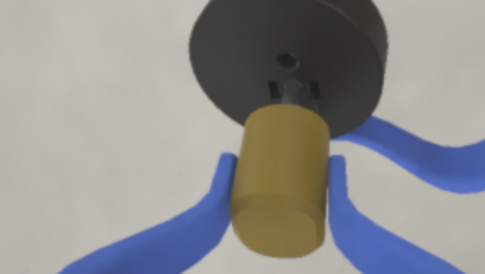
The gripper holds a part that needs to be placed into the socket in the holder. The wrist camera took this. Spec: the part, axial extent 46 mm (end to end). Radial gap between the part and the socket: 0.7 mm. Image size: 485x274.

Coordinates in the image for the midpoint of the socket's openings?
(290, 78)

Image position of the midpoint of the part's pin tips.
(293, 97)

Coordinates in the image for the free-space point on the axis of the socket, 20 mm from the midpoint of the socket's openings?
(273, 125)

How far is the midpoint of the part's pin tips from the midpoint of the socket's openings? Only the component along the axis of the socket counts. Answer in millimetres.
2.0 mm

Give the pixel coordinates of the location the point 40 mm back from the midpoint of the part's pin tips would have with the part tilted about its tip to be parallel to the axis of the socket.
(257, 203)

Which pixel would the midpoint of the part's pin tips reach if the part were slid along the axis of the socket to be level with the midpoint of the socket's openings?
(295, 92)

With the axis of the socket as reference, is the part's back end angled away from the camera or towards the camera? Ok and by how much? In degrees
Away, 2°

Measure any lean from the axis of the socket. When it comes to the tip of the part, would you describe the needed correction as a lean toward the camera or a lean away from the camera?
Away

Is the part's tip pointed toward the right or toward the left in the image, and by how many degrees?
Toward the left, 8°

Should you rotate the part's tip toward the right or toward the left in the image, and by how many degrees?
Toward the right, 8°

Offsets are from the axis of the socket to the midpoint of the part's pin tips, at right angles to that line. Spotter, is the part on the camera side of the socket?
No

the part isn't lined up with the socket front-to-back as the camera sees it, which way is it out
back, away from the camera

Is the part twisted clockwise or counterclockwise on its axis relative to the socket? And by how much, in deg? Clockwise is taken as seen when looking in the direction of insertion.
Clockwise, 9°

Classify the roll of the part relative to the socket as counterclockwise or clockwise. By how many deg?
Clockwise, 9°

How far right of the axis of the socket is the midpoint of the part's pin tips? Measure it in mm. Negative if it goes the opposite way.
+2.7

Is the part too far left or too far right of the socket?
right
